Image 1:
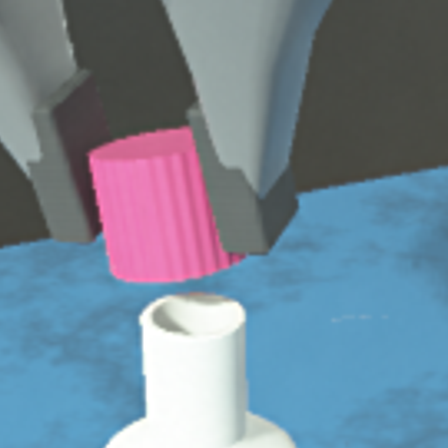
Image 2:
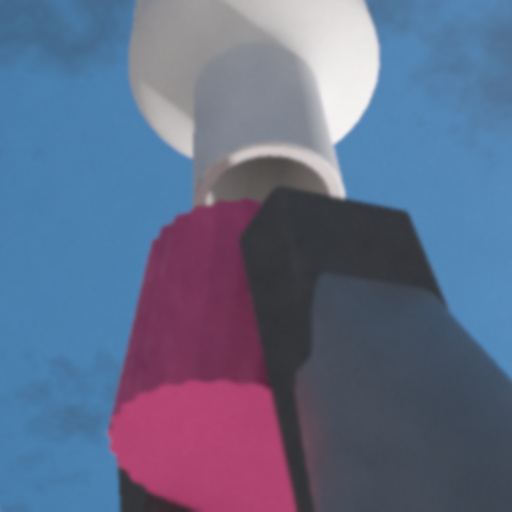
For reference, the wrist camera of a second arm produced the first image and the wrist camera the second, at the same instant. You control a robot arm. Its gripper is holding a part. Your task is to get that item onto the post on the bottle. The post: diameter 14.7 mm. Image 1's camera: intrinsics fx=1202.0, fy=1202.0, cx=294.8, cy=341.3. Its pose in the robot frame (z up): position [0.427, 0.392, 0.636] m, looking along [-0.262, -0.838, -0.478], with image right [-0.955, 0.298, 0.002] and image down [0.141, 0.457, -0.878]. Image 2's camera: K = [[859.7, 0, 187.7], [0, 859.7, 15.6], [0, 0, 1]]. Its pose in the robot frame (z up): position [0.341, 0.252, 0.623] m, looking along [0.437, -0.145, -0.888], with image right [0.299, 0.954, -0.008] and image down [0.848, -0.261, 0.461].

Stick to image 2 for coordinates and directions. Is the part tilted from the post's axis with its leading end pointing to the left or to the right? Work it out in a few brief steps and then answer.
Leading end at [256, 275]
10 mm back along its center line: [246, 377]
If it were straight, that would be at [264, 367]
The difference has a component of 19.2 px to the left
At about 12.58 px/mm, that's 19.2 / 12.58 = 1.5 mm
Its tail end leans asin(1.5 / 10) = 9° that way, so its leading end points to the right
=> right

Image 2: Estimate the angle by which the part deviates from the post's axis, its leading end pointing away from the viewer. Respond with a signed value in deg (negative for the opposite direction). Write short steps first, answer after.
Leading end at [256, 275]
10 mm back along its center line: [246, 377]
If it were straight, that would be at [264, 367]
The difference has a component of 10.6 px away from the viewer
At about 8.76 px/mm, that's 10.6 / 8.76 = 1.2 mm
Its tail end leans asin(1.2 / 10) = 7° that way, so its leading end points toward the viewer
=> -7

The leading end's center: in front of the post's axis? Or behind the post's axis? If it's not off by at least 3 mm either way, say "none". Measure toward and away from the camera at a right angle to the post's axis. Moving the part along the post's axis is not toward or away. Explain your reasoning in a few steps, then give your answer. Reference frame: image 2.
Image 2: leading end at [256, 275], post at [268, 205]
Image 1: leading end at [181, 259], post at [193, 314]
Let g be the gap along the axis, d the offset away from image 2's camera, and s the offset to the right in image 2
s ≈ -1.7 mm
In image 2 it looks 6.0 mm out along the axis: 0.64 g + 0.76 d + 0.01 s = 6.0
In image 1 it looks 7.8 mm out along the axis: 0.89 g - 0.01 d - 0.46 s = 7.8
Solving: g = 7.9 mm, d = 1.3 mm
=> none
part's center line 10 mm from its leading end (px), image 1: [169, 190]
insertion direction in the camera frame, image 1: [0.00, 0.88, 0.48]
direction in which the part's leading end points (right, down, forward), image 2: [0.15, -0.57, 0.81]
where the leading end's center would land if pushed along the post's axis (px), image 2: [251, 216]
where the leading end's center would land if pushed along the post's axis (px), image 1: [184, 309]
